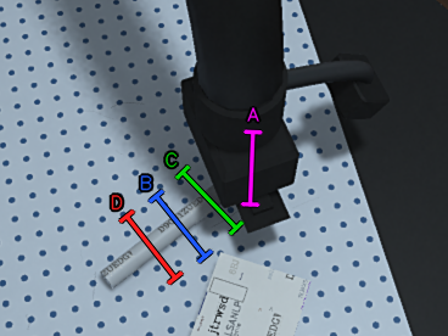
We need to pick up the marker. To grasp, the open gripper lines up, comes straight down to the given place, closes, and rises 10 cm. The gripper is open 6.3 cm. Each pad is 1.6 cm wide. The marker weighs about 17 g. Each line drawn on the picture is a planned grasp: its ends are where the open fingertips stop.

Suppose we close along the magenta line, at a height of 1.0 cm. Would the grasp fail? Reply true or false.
true
